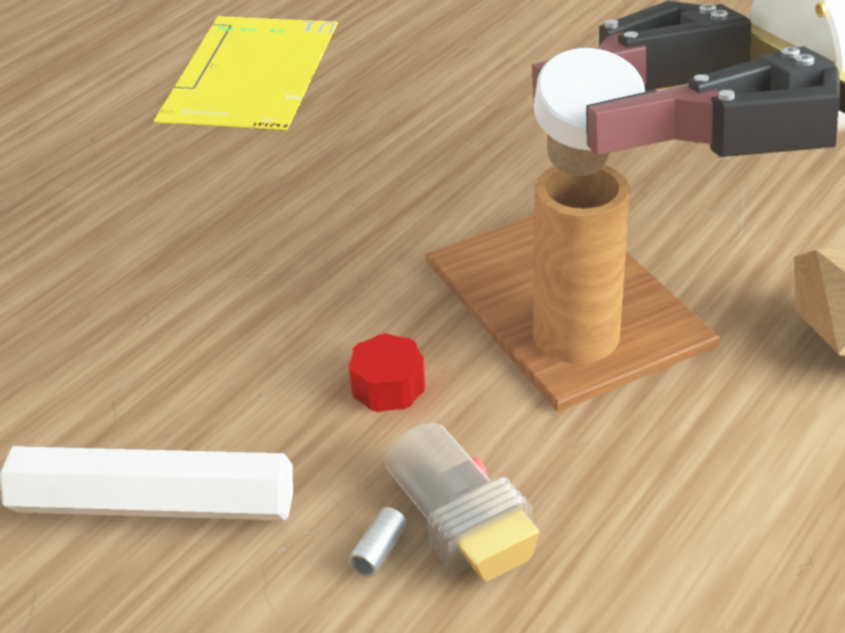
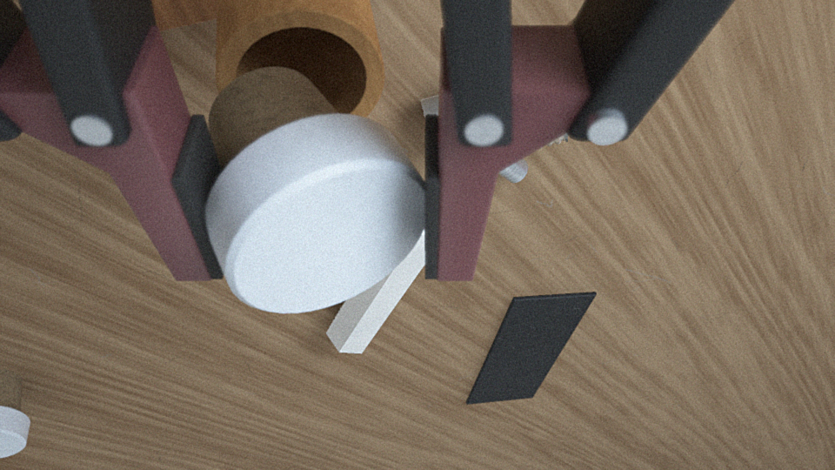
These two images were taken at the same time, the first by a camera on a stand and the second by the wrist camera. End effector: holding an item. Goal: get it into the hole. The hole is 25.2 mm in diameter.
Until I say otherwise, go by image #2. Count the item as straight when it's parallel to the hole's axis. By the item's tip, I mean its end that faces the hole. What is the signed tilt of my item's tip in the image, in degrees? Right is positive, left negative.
-18°
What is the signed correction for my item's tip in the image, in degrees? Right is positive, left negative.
18°
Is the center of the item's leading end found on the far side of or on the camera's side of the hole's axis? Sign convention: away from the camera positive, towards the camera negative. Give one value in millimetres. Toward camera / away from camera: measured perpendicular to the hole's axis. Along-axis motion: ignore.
-0.5
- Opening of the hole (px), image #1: [582, 187]
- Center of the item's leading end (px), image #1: [577, 152]
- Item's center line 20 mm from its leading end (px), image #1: [585, 113]
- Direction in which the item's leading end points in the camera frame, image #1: [-0.04, 0.54, 0.84]
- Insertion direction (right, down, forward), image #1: [0.04, 0.76, 0.65]
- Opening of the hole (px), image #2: [302, 82]
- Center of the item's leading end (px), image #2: [264, 114]
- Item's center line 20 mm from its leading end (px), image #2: [305, 189]
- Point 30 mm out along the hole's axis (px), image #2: [313, 197]
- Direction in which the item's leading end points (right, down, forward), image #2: [-0.46, -0.72, 0.53]
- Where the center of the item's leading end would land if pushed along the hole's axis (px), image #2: [263, 81]
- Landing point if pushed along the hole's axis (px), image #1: [576, 175]
